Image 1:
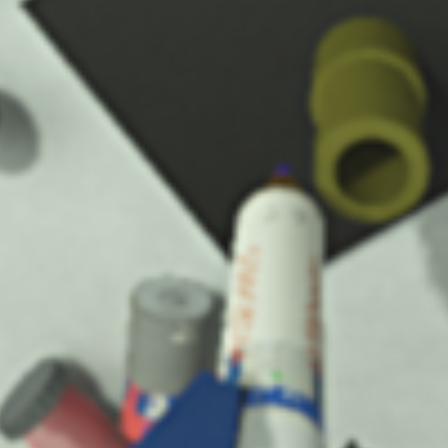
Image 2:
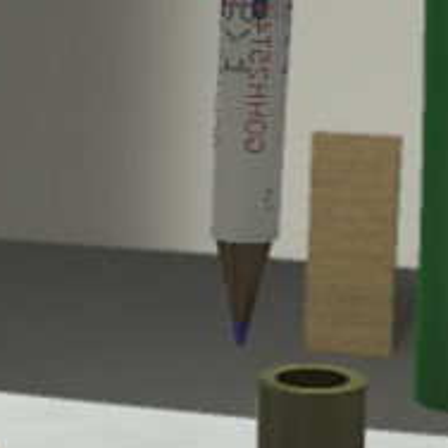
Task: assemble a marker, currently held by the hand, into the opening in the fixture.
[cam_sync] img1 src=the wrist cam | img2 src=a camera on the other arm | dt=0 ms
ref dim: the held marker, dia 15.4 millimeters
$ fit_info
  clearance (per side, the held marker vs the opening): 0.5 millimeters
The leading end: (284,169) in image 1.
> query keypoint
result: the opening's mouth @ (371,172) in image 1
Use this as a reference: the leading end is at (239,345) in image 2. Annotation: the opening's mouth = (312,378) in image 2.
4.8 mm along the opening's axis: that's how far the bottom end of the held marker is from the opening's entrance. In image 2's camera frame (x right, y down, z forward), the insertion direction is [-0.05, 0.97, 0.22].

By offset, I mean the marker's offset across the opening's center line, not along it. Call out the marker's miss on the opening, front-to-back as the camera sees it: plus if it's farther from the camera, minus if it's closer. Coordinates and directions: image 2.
+8.8 mm
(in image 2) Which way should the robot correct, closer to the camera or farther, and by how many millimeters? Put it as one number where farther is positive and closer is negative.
-8.8 mm
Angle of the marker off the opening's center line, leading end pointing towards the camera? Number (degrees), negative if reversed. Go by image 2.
-1
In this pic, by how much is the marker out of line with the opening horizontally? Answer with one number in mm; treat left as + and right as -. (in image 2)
+16.2 mm
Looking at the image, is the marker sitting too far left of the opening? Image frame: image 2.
Yes
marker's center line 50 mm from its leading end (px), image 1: (276,300)
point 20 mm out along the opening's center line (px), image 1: (373,214)
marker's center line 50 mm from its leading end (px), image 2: (250,121)
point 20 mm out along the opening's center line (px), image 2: (315,288)
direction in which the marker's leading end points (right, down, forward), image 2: [-0.07, 0.97, 0.24]
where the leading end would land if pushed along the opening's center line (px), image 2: (239,365)
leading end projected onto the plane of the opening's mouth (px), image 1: (285,159)
